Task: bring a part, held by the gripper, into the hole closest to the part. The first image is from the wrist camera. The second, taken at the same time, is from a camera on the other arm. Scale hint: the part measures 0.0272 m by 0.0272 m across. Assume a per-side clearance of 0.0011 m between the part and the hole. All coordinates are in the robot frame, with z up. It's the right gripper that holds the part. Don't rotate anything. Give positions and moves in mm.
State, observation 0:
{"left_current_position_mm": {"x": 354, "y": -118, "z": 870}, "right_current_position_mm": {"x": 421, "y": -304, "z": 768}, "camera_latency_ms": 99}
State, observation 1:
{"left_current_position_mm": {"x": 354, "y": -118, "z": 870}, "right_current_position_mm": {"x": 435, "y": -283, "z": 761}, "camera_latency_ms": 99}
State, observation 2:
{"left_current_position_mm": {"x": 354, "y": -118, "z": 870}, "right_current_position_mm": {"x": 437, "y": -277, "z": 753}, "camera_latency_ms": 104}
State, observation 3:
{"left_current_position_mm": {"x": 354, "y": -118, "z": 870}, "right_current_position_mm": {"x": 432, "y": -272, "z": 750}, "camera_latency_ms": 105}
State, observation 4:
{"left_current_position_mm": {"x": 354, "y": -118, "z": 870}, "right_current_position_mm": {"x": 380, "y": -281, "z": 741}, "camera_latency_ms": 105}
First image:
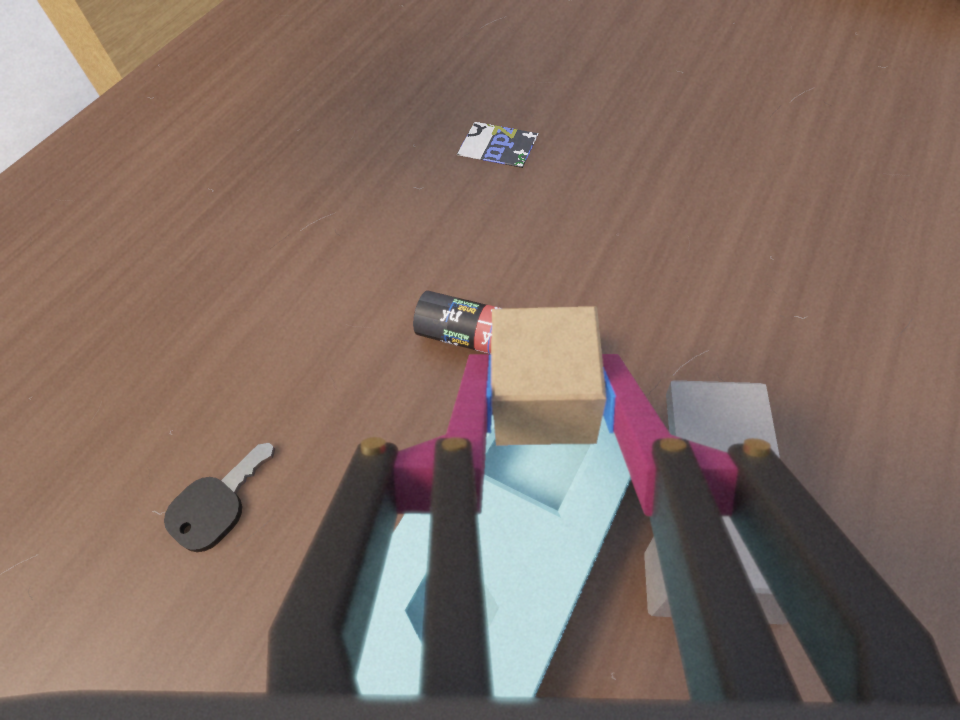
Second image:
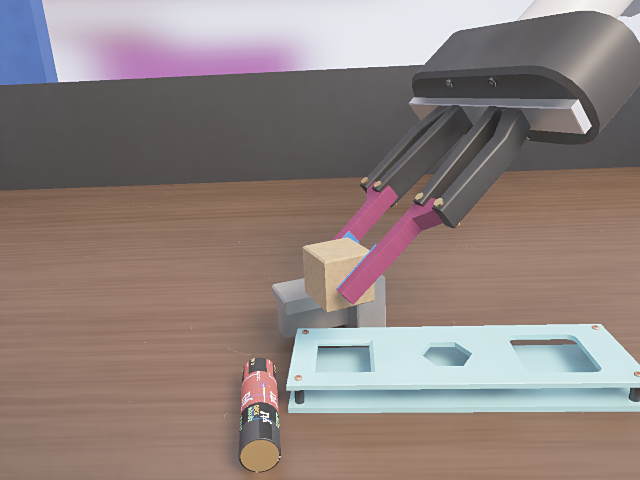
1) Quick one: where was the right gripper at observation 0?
{"x": 421, "y": -304, "z": 768}
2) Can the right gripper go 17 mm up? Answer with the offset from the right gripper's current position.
{"x": 0, "y": 0, "z": 17}
